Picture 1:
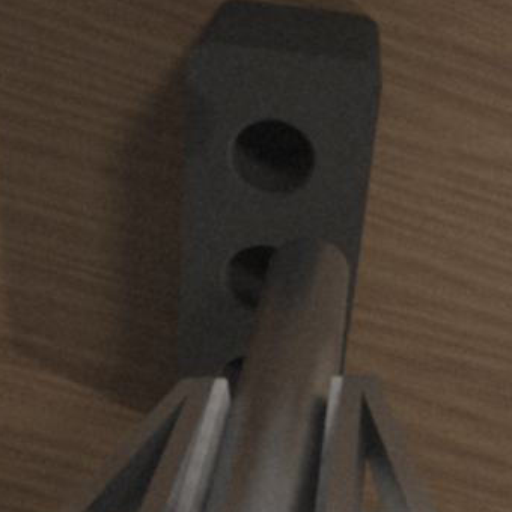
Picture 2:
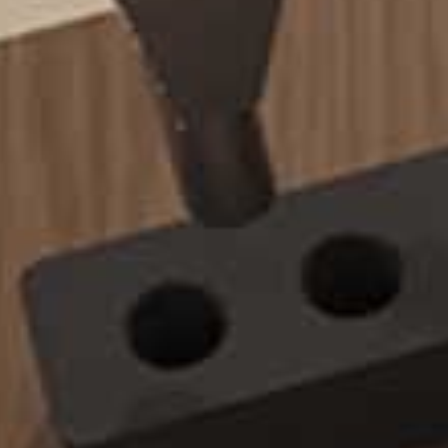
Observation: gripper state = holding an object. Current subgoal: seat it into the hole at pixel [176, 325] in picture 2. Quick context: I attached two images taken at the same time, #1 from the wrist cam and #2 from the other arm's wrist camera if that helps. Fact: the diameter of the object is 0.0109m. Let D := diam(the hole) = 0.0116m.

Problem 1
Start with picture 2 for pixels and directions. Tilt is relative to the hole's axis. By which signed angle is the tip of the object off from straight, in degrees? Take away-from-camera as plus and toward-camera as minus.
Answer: +2.2°
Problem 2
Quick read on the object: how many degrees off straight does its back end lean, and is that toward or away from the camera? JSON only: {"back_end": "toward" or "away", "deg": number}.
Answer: {"back_end": "toward", "deg": 2.2}
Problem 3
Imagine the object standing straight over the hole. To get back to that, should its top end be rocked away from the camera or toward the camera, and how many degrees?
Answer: Away from the camera, 2.2 degrees.
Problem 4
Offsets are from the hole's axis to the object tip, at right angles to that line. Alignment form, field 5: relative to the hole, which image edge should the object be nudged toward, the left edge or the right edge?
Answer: Left edge
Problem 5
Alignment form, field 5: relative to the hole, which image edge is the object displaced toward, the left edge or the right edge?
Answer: Right edge
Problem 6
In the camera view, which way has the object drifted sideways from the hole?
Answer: To the right
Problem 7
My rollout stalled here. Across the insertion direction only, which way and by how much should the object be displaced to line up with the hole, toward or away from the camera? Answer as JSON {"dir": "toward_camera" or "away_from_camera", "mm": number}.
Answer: {"dir": "toward_camera", "mm": 7.0}
